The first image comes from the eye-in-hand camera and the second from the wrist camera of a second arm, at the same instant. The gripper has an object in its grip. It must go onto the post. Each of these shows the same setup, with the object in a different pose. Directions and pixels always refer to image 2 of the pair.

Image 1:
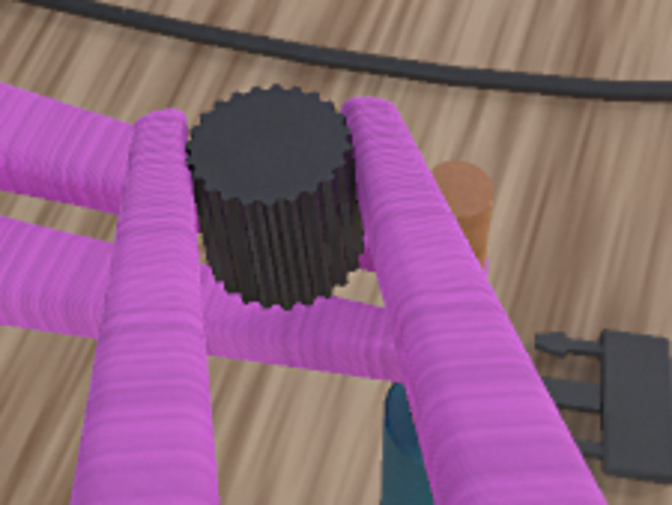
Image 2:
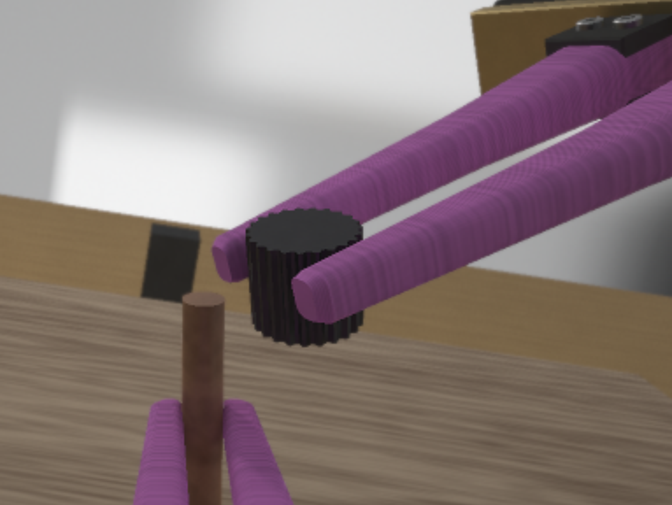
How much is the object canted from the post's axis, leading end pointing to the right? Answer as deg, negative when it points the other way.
5
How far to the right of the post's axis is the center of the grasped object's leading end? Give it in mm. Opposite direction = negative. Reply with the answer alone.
16.3
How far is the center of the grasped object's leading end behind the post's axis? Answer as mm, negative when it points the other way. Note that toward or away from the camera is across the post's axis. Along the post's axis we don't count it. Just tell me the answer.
-12.6
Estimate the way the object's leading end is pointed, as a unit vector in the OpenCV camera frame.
[0.12, 0.92, 0.38]

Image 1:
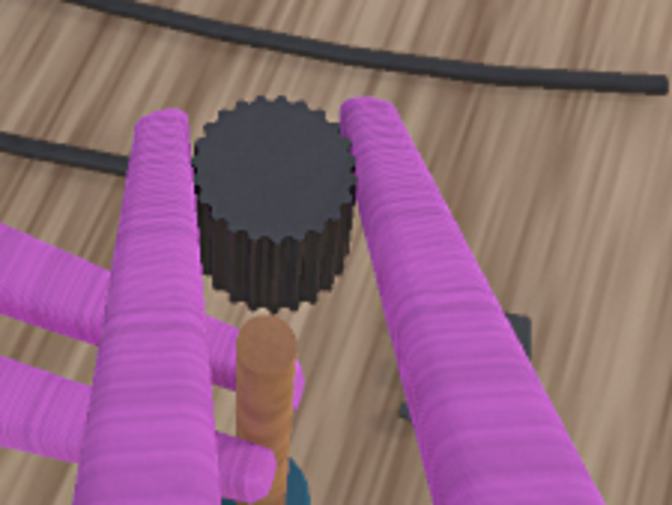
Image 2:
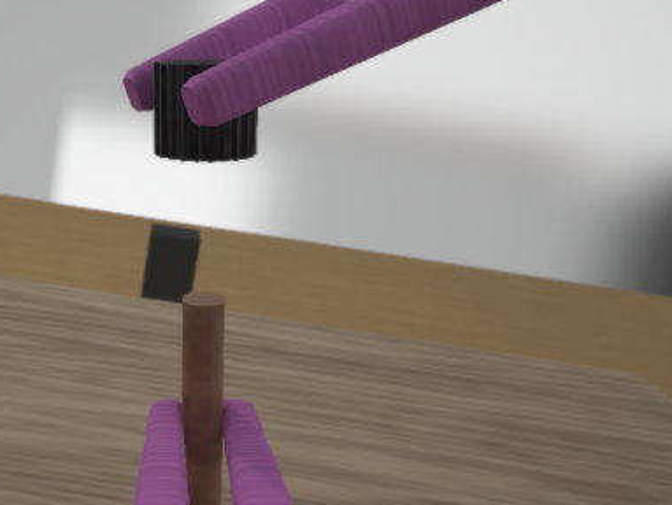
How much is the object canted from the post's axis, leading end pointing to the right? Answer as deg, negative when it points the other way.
0
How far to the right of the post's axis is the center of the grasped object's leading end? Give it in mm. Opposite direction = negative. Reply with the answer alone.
0.0
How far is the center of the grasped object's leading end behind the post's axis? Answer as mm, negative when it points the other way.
0.0
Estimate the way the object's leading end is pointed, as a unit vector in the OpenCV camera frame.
[0.01, 0.97, 0.25]
